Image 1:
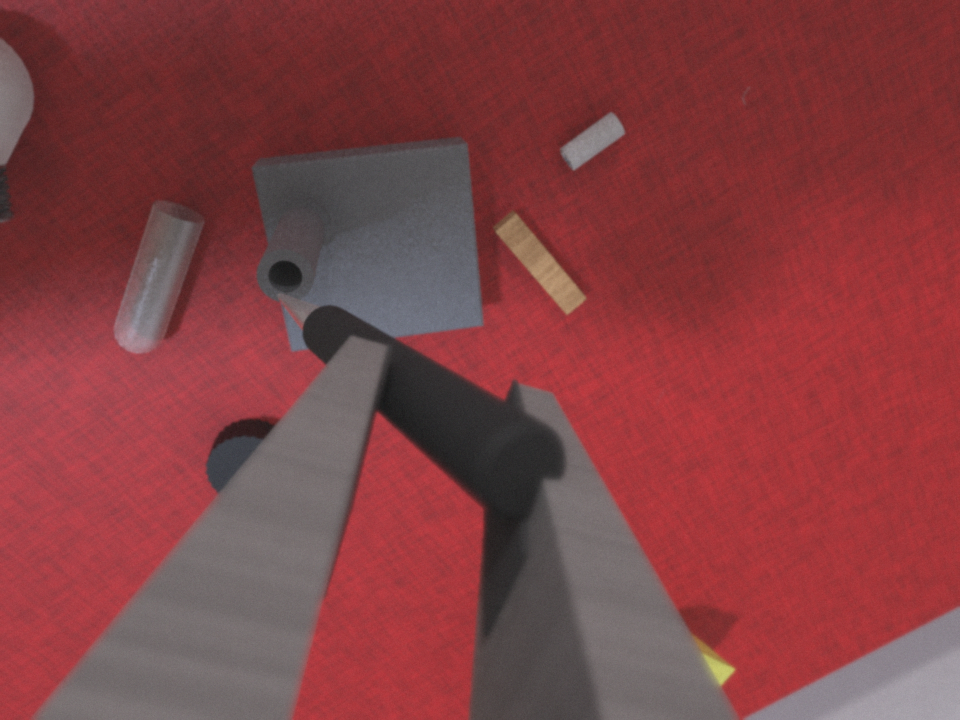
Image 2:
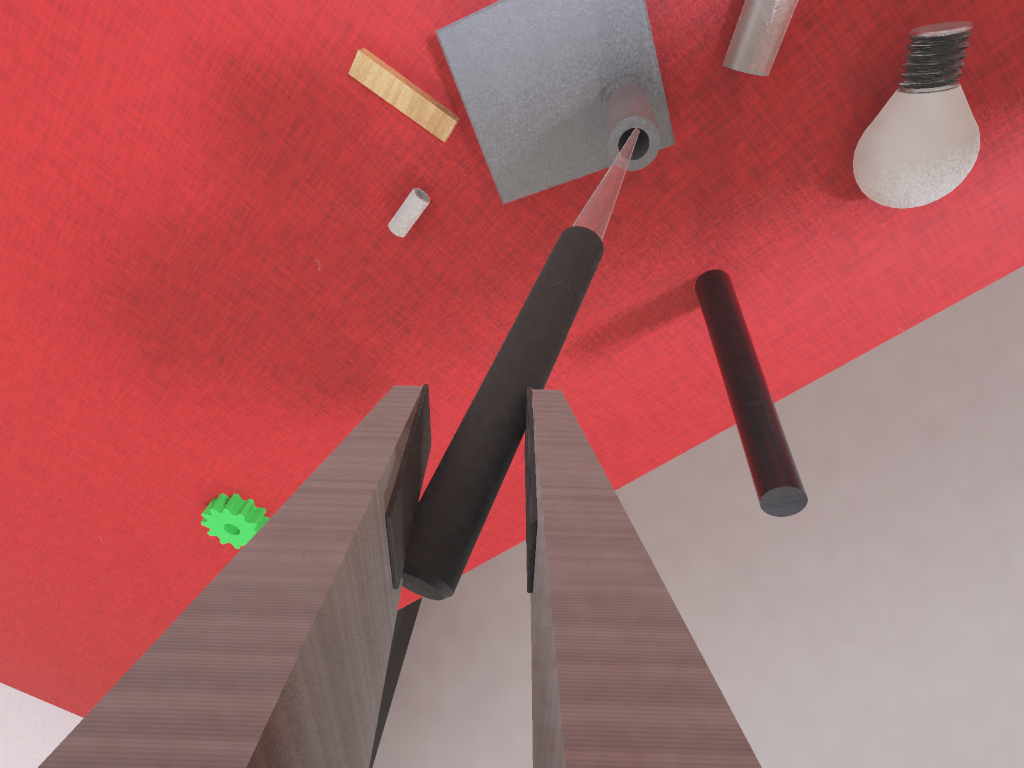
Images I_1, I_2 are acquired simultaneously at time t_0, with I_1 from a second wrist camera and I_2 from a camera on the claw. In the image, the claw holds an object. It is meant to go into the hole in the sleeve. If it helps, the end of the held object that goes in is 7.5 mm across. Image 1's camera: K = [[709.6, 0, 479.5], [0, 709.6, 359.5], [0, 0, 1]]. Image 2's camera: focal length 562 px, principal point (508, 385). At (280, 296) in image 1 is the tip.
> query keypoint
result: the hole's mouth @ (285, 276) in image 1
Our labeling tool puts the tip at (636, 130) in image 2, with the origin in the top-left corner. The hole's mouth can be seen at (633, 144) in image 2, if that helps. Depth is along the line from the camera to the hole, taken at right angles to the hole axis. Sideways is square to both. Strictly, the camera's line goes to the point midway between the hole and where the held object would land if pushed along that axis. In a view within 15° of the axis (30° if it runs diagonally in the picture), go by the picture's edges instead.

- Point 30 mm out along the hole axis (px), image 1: (270, 318)
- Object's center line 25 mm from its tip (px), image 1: (301, 311)
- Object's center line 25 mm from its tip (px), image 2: (612, 181)
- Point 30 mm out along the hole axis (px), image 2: (638, 178)
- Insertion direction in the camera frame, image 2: [0.14, -0.60, 0.79]
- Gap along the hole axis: 3.5 mm
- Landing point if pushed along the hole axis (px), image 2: (636, 127)
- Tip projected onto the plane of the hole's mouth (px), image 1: (281, 291)
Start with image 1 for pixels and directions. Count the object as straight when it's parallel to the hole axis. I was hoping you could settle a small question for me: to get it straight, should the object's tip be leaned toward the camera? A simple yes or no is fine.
Yes
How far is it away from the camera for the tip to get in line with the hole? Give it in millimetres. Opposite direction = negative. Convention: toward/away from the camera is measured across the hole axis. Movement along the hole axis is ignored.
-4.1
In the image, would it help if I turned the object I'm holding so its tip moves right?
Yes
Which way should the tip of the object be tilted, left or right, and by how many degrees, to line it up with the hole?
Right, 12 degrees
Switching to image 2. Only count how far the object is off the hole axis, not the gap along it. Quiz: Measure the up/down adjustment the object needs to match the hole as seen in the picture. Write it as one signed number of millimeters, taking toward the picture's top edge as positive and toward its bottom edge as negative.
-4.1 mm
